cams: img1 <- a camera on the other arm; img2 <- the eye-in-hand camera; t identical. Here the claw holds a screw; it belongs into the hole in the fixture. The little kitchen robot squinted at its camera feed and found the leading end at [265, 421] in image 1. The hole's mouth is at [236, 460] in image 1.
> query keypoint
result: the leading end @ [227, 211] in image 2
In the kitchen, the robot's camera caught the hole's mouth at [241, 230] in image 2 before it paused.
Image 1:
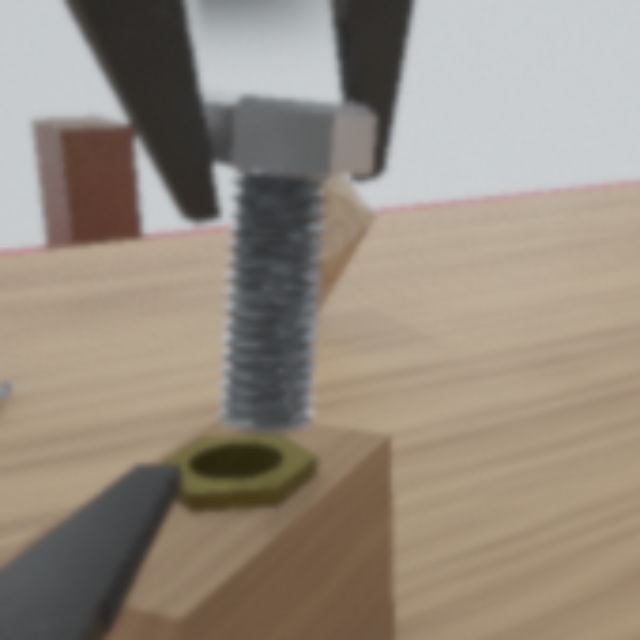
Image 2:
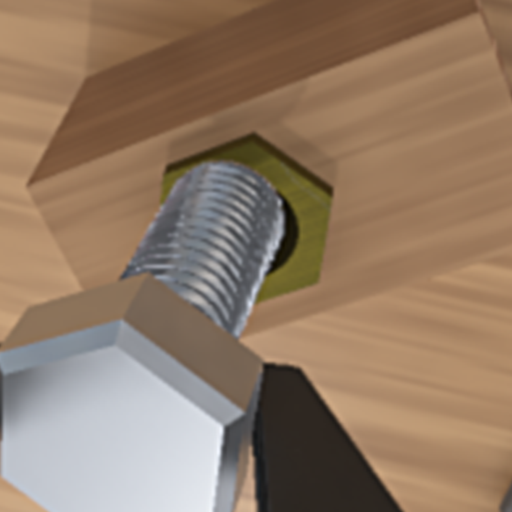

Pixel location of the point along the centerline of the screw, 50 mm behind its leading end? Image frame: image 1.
[280, 181]
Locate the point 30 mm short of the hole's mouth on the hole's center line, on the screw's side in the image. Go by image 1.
[227, 328]
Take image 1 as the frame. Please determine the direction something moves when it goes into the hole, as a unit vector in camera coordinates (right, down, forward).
[0.00, 0.95, 0.30]
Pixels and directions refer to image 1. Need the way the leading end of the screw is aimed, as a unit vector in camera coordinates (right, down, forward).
[-0.10, 0.97, 0.22]
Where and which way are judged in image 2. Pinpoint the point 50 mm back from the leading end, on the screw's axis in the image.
[144, 377]
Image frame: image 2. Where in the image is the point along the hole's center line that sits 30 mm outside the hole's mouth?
[226, 318]
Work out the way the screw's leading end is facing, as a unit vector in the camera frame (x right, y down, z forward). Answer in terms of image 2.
[0.27, -0.43, 0.86]
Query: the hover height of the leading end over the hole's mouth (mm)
11.4 mm
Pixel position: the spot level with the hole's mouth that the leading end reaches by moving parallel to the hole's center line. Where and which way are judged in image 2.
[233, 182]
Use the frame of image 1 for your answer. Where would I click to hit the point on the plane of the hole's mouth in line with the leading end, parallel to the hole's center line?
[268, 471]
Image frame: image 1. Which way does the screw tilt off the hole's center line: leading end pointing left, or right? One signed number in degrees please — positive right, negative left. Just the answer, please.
-6
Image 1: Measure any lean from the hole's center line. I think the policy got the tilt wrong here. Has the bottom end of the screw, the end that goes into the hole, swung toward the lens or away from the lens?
toward
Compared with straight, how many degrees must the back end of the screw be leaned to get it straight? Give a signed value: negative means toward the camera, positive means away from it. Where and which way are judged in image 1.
-4°
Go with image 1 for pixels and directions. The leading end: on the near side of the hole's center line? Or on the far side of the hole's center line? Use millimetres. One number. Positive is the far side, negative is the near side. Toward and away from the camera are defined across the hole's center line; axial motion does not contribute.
-7.0
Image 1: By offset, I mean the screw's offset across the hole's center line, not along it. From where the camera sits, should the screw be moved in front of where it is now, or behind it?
behind
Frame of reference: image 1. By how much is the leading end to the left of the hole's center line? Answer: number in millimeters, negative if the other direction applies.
-6.5
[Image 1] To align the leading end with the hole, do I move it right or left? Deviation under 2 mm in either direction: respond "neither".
Left
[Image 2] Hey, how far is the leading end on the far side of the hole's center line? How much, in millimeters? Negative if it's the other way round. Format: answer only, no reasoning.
-9.1
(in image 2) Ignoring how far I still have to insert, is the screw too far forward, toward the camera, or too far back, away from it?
It's too far forward.
